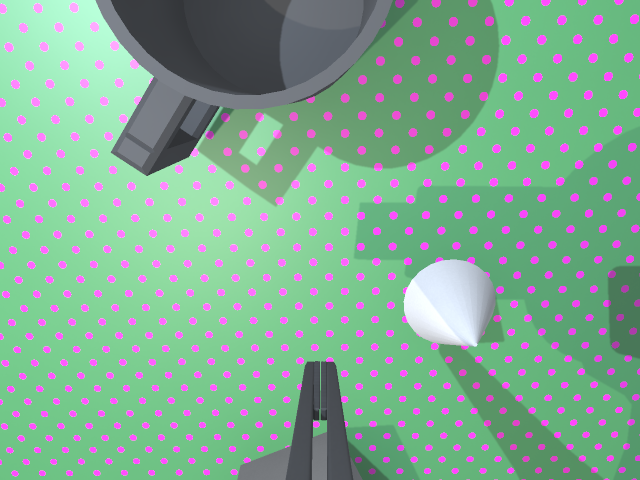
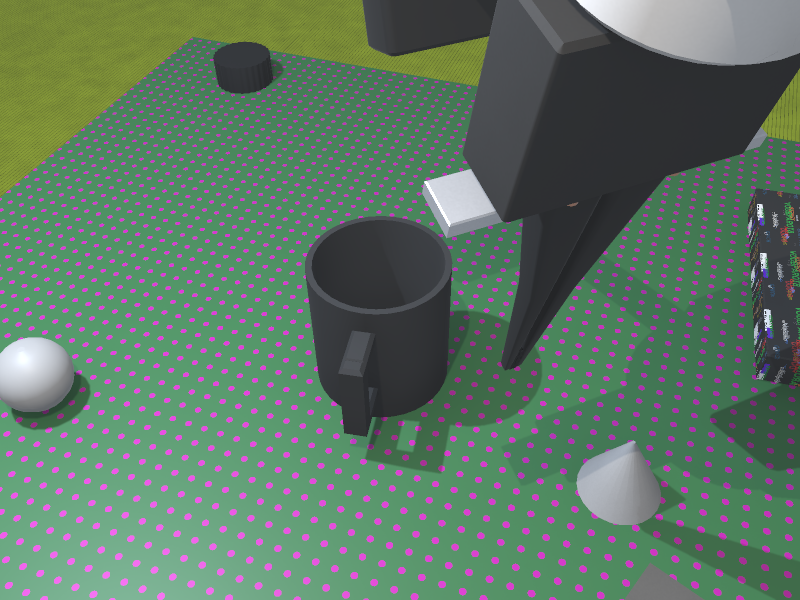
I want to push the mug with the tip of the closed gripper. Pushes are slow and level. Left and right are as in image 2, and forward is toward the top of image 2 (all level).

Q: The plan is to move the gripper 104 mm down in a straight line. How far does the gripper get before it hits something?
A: About 98 mm
